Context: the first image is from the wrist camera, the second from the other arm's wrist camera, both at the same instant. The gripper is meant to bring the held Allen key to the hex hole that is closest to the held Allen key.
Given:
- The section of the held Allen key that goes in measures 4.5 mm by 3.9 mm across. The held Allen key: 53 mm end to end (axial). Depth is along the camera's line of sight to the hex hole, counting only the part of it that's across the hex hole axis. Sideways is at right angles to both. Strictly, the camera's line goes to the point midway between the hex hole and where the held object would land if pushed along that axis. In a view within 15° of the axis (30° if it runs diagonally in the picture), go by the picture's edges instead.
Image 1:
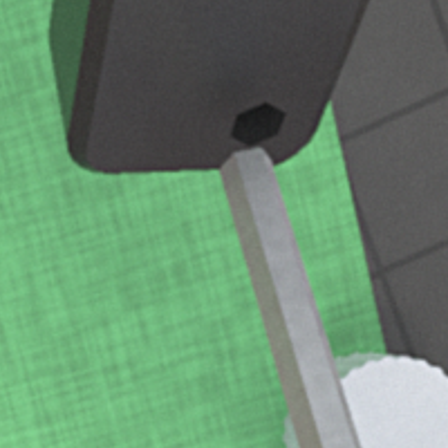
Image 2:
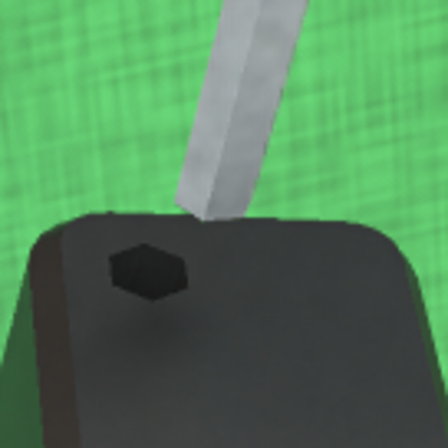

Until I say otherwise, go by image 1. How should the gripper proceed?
Tilt the held Allen key's tail end 5 deg closer to the camera, pivoting on its tip. Roll it 22 deg counterclockwise, as seen from its tail end. Shift the held Allen key 2 mm right and 1 mm farther from the camera. Then slide it straight in.
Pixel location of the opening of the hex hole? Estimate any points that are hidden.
(257, 124)
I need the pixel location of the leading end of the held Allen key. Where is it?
(244, 163)
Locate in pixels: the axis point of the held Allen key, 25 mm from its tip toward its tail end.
(320, 414)
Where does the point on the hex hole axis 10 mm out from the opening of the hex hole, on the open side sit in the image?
(282, 208)
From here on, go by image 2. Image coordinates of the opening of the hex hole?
(148, 272)
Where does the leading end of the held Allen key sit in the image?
(213, 203)
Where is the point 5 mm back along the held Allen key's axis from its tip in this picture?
(236, 115)
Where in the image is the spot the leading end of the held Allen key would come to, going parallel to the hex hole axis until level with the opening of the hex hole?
(187, 275)
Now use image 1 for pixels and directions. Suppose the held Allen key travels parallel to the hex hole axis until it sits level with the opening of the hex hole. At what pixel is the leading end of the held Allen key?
(233, 124)
